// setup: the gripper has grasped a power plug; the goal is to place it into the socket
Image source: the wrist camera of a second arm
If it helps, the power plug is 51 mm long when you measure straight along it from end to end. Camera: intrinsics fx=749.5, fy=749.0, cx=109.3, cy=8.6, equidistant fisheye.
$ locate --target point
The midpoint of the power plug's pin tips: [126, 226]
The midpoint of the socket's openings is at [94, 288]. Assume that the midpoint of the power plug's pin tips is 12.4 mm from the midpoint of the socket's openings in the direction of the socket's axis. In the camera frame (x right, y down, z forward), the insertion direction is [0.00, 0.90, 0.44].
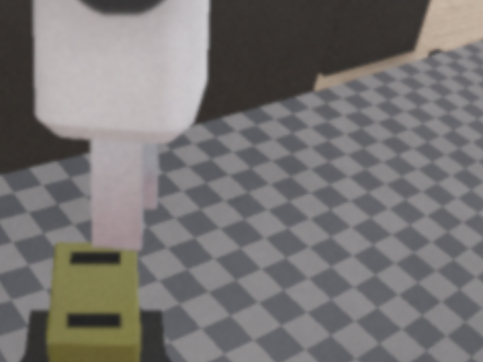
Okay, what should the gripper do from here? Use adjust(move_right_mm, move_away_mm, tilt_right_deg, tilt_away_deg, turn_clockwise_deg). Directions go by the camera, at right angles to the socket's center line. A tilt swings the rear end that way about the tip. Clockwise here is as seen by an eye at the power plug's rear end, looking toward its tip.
adjust(-4.5, 0.0, 0, -16, -12)

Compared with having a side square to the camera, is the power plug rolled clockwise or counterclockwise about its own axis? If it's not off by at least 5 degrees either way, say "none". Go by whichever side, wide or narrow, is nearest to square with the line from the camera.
Clockwise

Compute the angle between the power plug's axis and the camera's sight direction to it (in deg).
63

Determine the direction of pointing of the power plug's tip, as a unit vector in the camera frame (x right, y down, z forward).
[0.00, 0.98, 0.17]

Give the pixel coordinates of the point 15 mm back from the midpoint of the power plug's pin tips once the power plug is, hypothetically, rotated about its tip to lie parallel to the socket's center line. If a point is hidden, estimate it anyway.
[127, 137]

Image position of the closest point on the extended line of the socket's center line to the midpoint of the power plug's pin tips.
[93, 226]

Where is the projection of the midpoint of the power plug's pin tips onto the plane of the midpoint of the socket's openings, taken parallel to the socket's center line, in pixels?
[125, 288]
